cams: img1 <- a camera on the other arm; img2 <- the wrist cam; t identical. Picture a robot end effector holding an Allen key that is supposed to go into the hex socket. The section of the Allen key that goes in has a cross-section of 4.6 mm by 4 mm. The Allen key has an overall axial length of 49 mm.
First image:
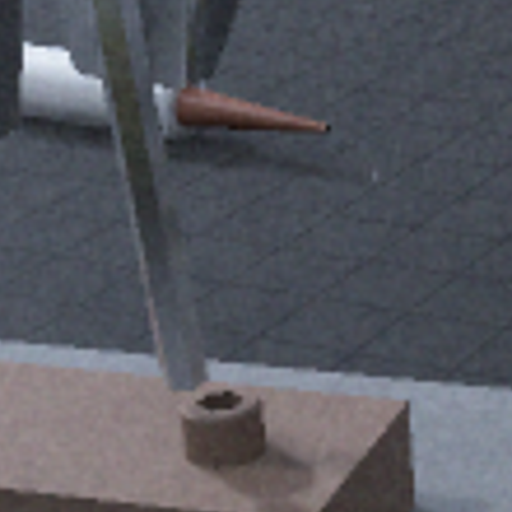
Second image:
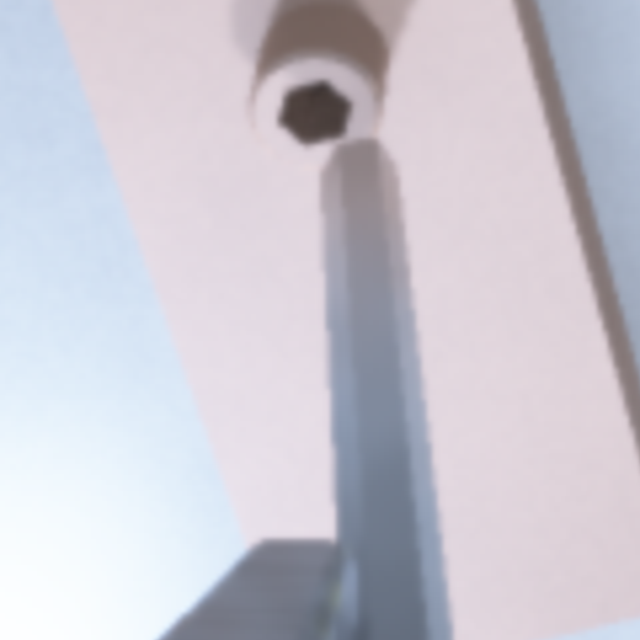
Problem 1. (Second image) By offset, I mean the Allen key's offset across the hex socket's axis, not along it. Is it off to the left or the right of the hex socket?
right

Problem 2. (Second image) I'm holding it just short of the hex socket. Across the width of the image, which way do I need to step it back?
To the left.

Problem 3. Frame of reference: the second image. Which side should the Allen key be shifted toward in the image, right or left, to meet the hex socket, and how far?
Left, 3.0 mm

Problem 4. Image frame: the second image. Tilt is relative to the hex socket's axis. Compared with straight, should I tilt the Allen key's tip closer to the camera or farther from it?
Closer to the camera.

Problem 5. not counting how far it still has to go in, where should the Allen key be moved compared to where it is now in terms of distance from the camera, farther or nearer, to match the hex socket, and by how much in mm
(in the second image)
nearer, 1.2 mm

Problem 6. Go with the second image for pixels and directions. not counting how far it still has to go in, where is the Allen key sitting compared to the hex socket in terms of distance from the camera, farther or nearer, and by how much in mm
farther, 1.2 mm

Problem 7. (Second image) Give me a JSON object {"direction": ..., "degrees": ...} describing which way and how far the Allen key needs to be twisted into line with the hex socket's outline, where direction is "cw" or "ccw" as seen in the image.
{"direction": "ccw", "degrees": 14}

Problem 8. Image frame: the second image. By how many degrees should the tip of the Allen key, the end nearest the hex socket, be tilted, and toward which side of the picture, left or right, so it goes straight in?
7° to the right

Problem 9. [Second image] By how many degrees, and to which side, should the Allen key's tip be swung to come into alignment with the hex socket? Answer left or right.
7 degrees, right

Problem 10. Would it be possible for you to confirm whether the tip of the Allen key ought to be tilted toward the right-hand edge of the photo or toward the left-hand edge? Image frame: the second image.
It ought to be tilted toward the right-hand edge.
